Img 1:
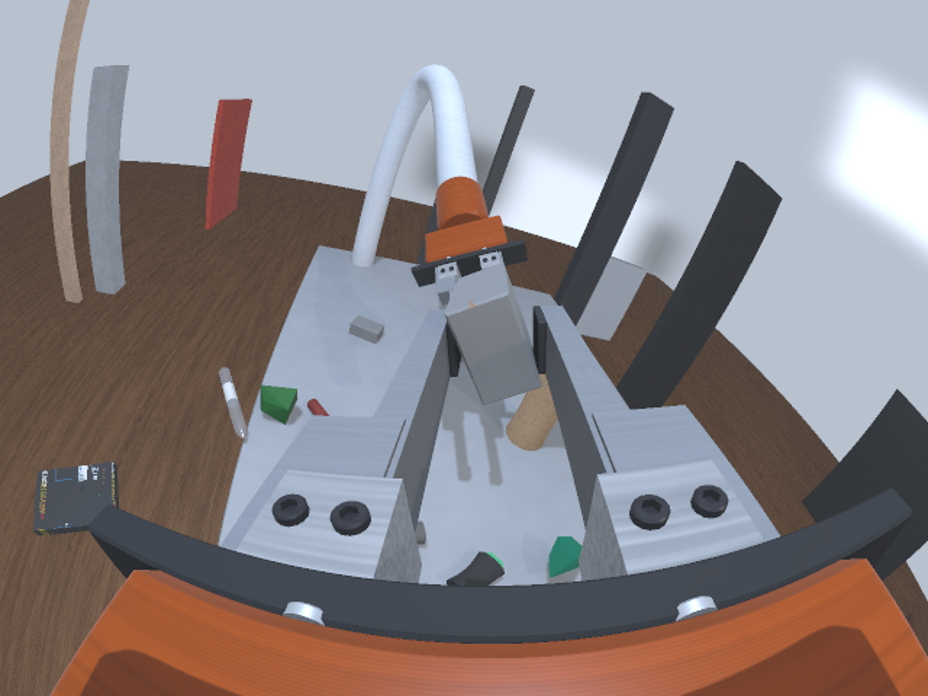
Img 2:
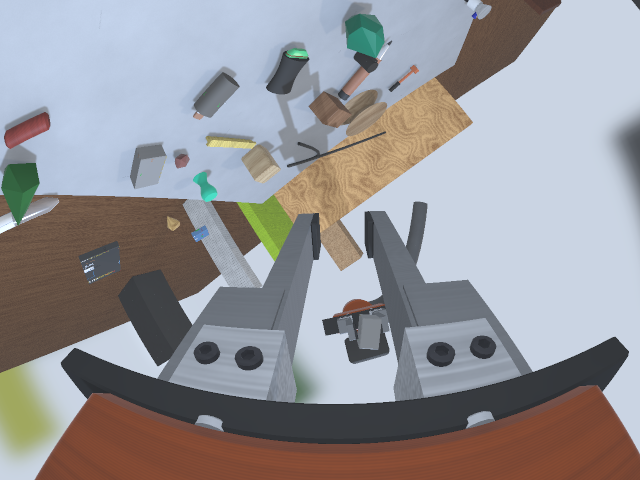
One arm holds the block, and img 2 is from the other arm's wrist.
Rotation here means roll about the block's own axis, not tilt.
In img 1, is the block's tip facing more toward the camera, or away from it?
Away

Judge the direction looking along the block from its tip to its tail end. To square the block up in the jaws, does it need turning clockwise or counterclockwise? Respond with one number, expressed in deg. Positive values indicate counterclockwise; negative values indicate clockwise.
18

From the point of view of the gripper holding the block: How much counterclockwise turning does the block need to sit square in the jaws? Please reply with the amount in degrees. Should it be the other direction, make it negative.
-18
